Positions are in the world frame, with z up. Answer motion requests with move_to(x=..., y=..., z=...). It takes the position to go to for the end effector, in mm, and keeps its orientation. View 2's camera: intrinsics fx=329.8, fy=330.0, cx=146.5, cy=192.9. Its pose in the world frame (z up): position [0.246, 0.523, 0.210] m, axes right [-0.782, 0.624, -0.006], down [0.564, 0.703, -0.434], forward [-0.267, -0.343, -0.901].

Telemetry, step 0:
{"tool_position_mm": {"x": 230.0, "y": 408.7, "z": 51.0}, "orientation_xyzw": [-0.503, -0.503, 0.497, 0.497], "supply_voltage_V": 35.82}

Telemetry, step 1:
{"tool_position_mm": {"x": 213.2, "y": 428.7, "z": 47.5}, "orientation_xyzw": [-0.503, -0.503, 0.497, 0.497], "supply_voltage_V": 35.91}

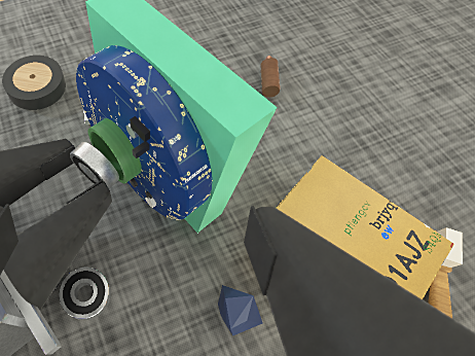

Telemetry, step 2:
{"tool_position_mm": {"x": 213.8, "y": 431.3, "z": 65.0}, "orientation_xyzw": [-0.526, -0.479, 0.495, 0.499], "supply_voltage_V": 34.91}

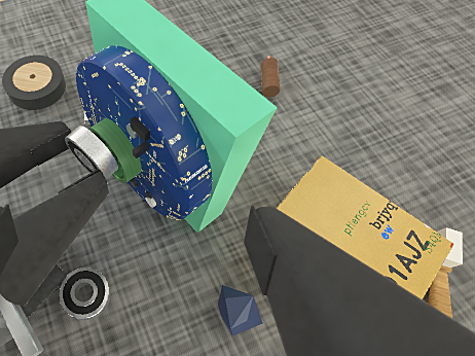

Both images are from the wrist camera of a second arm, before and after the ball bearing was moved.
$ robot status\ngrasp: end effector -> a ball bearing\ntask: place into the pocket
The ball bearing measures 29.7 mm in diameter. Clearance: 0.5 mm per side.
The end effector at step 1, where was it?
{"x": 213.2, "y": 428.7, "z": 47.5}
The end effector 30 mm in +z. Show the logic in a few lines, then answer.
Now at {"x": 213.8, "y": 431.3, "z": 65.0}
Move by {"x": 0.0, "y": 0.0, "z": 30.0}
x: 213.8 + 0.0 = 213.8
y: 431.3 + 0.0 = 431.3
z: 65.0 + 30.0 = 95.0
So: move_to(x=213.8, y=431.3, z=95.0)
